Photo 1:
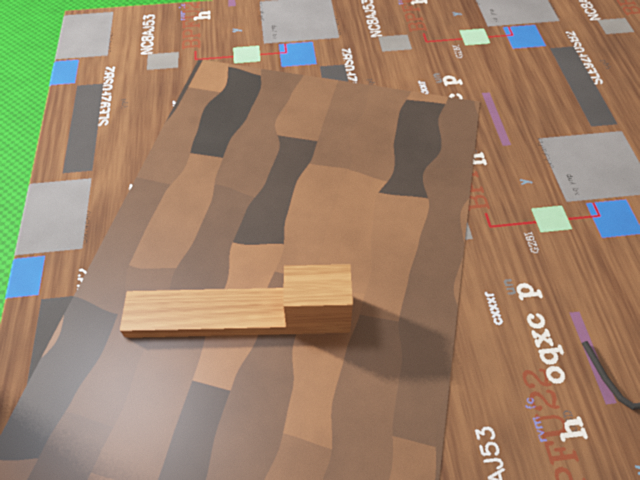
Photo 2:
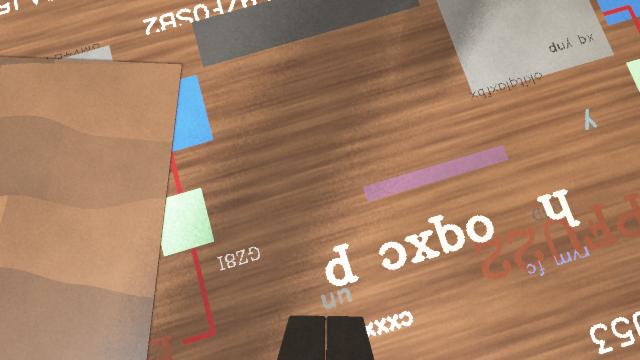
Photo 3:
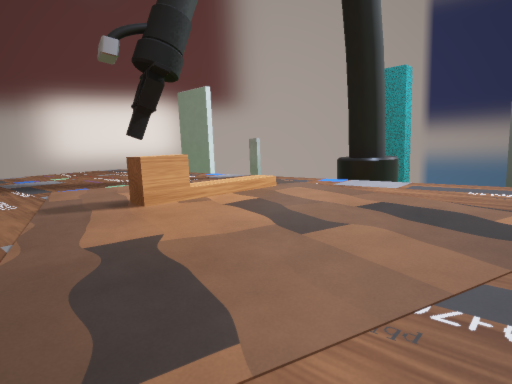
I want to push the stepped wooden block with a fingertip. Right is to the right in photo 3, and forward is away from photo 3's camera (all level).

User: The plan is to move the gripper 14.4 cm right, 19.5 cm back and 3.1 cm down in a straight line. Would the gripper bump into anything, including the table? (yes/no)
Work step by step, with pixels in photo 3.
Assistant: Path of the gripper's tip: (134, 137) to (217, 160)
Height above the table: 6.3 cm to 3.2 cm
Nothing is in the way.
Answer: no
